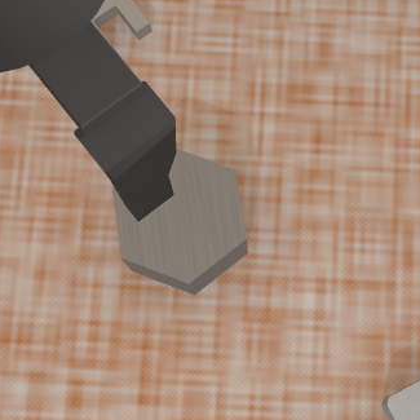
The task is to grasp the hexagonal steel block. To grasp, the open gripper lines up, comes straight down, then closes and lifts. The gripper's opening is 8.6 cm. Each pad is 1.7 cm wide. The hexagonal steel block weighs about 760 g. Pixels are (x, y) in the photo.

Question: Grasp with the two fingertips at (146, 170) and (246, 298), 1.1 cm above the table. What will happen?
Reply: It's held firmly, and lifts cleanly.
